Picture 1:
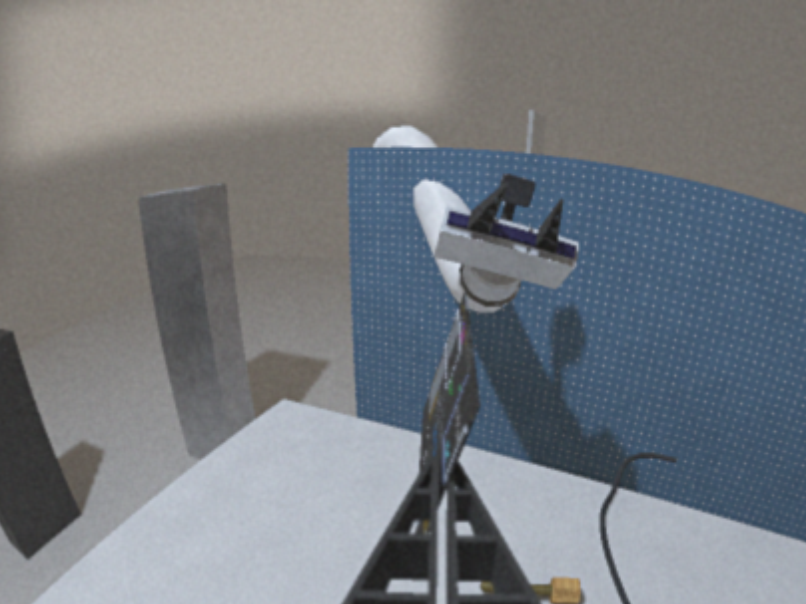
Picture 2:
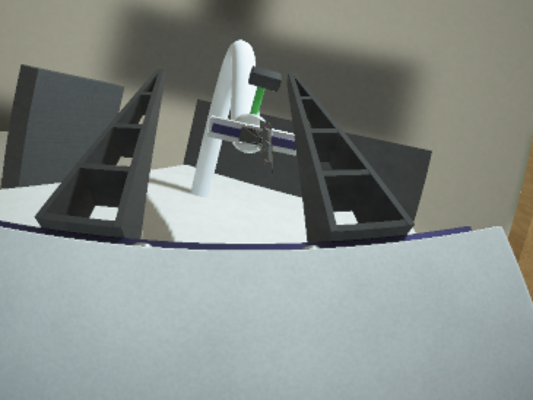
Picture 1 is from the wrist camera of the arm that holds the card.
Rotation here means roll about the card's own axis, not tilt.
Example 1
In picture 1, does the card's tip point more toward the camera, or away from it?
Away

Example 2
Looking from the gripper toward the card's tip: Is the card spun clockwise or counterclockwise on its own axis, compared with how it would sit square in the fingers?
Clockwise

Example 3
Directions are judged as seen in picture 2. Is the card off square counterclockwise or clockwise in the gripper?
Counterclockwise

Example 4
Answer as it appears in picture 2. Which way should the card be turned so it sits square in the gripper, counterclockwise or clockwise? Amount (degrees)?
15 degrees clockwise
